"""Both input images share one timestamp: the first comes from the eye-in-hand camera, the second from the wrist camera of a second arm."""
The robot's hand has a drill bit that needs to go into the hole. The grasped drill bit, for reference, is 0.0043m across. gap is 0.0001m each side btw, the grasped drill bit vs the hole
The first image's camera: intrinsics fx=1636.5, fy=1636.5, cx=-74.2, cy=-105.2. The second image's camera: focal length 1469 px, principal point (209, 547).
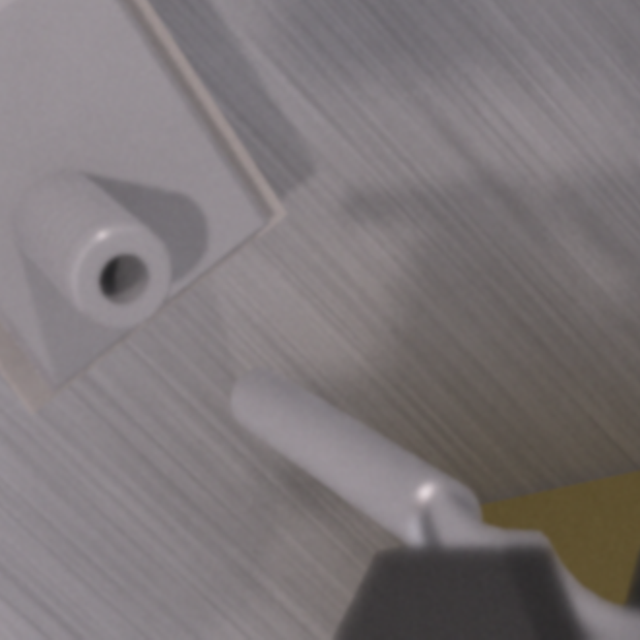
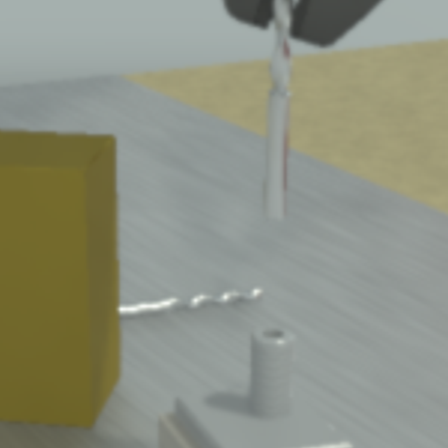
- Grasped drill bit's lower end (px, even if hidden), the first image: (258, 397)
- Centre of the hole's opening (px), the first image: (124, 279)
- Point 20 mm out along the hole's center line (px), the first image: (219, 370)
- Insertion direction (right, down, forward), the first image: [-0.23, -0.11, 0.97]
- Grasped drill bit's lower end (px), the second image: (274, 216)
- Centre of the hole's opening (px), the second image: (272, 333)
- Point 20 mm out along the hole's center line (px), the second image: (275, 242)
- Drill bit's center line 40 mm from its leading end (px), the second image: (282, 20)
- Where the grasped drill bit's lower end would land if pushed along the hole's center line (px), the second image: (270, 334)
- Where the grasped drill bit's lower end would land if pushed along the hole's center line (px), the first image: (129, 276)

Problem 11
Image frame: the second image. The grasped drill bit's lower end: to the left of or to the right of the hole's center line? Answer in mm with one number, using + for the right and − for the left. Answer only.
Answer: -0.5

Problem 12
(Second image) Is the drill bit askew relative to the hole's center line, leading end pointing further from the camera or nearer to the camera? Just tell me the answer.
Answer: Further

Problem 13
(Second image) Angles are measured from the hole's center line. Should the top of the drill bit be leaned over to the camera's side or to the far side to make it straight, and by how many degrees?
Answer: To the far side, 9 degrees.
